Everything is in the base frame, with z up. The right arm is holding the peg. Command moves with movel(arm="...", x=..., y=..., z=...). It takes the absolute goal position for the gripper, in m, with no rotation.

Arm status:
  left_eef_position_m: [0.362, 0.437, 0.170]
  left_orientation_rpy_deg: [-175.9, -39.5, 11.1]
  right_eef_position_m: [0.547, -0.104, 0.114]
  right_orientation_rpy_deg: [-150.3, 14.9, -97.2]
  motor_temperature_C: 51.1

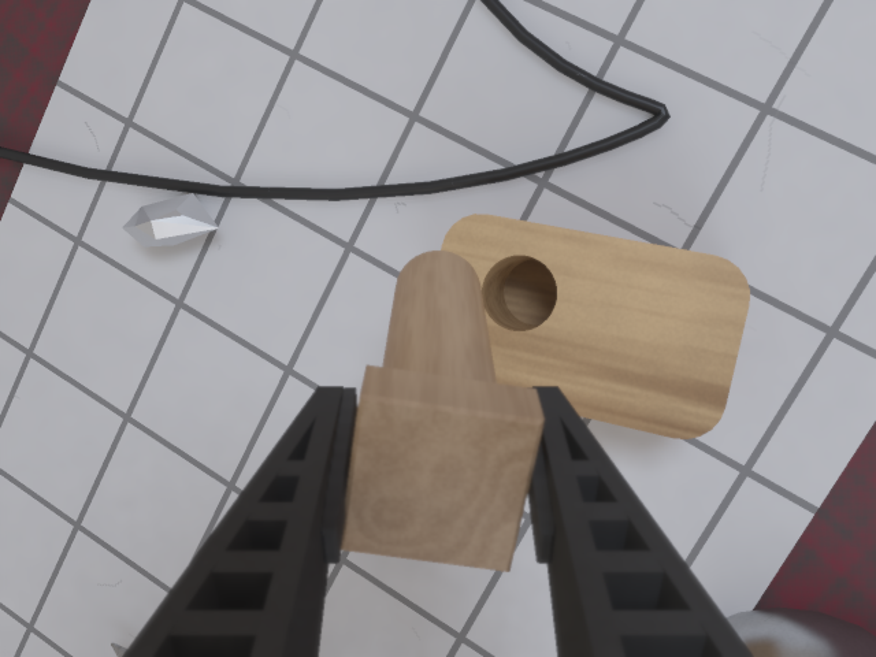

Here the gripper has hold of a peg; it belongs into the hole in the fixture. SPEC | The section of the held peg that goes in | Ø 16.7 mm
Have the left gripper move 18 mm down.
movel(arm="left", x=0.362, y=0.437, z=0.152)
